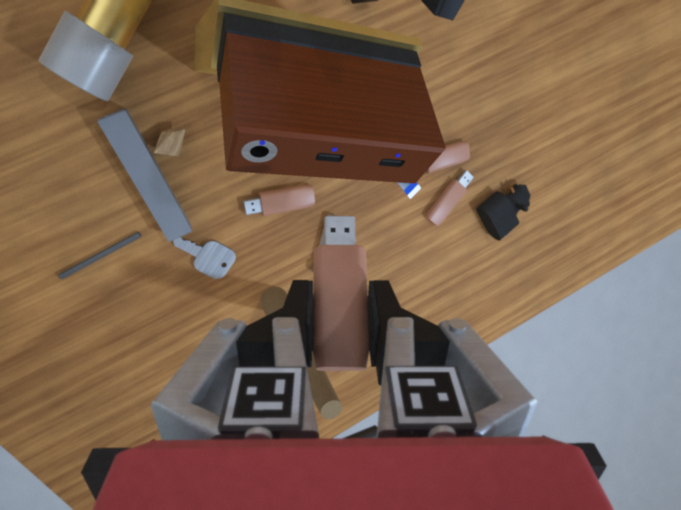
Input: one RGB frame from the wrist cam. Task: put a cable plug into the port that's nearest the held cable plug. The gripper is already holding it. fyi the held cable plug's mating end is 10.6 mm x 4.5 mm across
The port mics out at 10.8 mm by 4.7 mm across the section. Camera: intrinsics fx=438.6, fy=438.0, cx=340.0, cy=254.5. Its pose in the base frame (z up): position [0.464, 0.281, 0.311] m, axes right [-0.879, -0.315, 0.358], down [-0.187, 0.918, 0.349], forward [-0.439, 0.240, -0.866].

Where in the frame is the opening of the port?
(329, 157)

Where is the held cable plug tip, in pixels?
(339, 218)

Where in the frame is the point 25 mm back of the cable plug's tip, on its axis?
(340, 286)

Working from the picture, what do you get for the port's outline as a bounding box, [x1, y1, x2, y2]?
[314, 152, 345, 162]

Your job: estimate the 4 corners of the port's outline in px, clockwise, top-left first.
(318, 152), (345, 154), (340, 162), (314, 160)

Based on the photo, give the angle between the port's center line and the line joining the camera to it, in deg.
55 degrees

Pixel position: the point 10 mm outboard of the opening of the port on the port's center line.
(334, 179)

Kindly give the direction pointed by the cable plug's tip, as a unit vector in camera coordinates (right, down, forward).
[-0.01, -0.91, 0.41]

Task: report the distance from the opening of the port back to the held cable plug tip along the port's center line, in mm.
27.9 mm

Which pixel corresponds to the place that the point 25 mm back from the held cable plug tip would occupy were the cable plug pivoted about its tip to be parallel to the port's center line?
(352, 285)

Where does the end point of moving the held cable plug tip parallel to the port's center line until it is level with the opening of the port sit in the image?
(327, 153)

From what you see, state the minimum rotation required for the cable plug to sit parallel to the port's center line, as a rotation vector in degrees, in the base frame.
[3, -6, 6]

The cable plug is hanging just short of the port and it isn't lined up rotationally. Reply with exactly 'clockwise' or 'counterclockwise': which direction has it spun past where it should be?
counterclockwise

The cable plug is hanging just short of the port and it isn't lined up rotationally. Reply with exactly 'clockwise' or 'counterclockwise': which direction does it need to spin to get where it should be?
clockwise

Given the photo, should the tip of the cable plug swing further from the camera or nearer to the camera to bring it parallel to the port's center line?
nearer

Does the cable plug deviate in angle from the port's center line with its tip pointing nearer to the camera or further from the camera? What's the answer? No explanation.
further

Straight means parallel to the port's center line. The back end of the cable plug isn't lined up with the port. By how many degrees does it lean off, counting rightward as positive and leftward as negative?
-9°

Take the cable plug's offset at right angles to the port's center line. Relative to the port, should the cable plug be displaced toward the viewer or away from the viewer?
Away from the viewer

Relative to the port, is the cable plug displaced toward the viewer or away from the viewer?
Toward the viewer

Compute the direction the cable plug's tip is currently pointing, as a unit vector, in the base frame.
[0.00, -0.74, -0.68]

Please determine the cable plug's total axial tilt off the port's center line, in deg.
9 degrees
